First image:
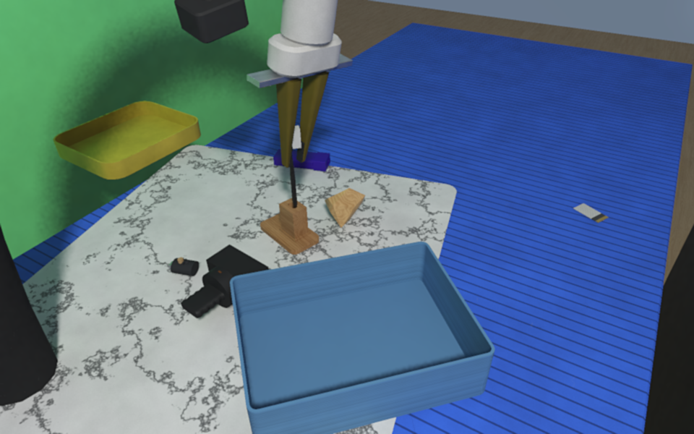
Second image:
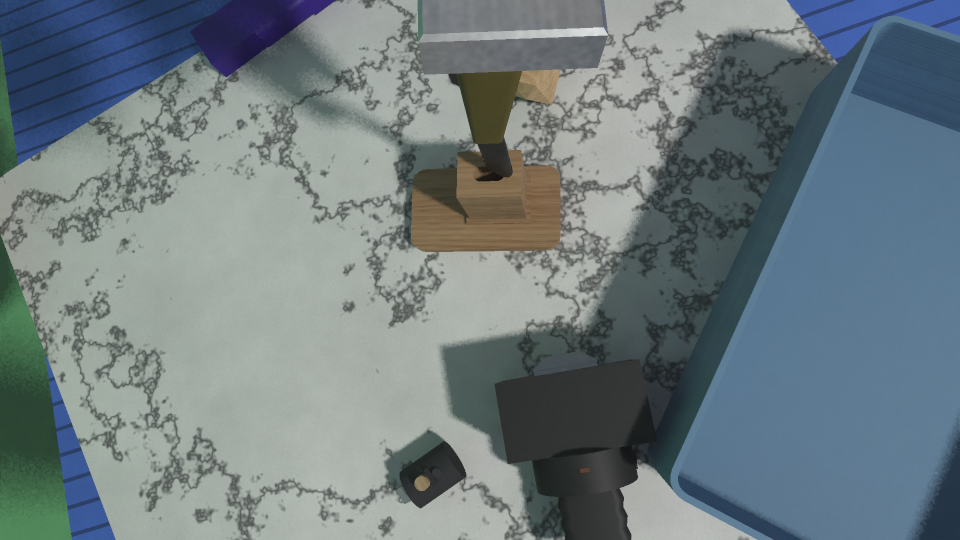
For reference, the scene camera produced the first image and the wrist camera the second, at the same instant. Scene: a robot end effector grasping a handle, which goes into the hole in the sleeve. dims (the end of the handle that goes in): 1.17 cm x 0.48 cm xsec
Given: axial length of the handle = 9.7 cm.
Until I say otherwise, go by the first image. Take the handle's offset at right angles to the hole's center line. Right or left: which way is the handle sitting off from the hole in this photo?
right
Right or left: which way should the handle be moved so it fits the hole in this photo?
left
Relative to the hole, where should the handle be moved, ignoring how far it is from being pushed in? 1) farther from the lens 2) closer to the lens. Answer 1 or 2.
1
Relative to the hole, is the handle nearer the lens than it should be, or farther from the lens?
Nearer
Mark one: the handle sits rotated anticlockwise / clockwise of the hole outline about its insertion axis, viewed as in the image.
clockwise
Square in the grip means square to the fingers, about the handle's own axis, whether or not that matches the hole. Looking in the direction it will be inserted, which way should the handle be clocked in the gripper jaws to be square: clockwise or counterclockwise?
Counterclockwise
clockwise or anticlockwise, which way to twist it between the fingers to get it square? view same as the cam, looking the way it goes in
anticlockwise
